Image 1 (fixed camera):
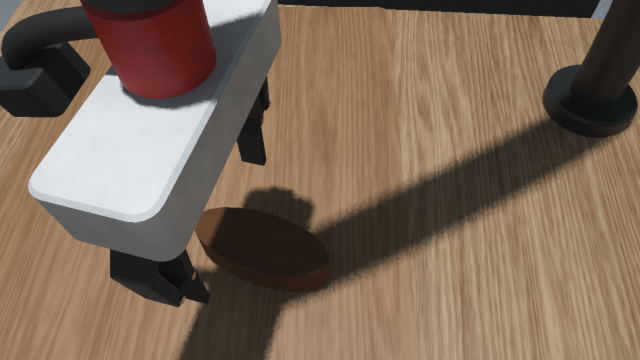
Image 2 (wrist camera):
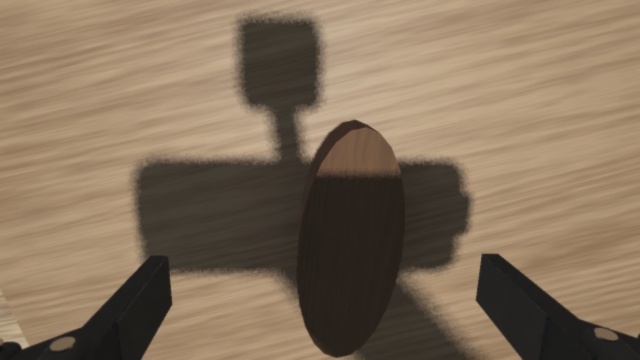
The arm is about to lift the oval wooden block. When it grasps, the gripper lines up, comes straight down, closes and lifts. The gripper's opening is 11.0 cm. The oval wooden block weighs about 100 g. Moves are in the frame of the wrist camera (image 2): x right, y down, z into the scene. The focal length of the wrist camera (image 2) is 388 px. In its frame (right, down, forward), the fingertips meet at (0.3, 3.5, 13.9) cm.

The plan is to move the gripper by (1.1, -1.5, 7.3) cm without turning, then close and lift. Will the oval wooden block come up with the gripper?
Yes.
